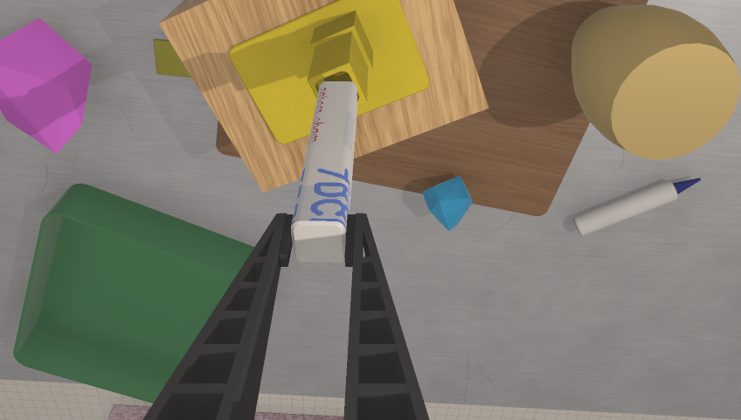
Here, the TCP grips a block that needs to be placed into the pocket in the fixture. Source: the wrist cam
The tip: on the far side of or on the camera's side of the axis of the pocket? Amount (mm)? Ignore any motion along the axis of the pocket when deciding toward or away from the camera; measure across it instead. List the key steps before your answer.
Tip at (338, 97), pocket at (337, 91)
Gap along the axis ≈ 16.0 mm
Pushed straight in, it lands at (340, 82)
Its miss has a component of 9.6 px towards the camera
Scale that way ≈ 2.27 px/mm
Offset = 9.6 / 2.27 = 4.2 mm
Final answer: camera's side, 4.2 mm
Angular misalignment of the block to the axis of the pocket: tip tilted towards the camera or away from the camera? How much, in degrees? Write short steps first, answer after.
If it were straight, the block would be seen about 23° from end-on
It's seen about 26° from end-on
Its tail end leans 26 - 23 = 3° away from the camera, so its tip points towards the camera
Final answer: towards, 3°
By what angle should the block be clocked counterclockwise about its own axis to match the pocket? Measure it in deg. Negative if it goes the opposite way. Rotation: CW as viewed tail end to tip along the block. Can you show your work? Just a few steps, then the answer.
Across its tip, its midline runs from (322, 97) to (355, 97)
Matched to the pocket, that would run from (324, 103) to (353, 92)
So it's rolled about 23° clockwise
Final answer: 23
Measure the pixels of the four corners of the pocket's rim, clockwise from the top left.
(312, 82), (346, 68), (361, 101), (328, 114)
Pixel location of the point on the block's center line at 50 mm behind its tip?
(329, 166)
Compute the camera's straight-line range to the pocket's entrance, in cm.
24.9 cm
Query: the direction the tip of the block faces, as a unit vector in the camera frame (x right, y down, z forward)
[0.01, -0.60, 0.80]
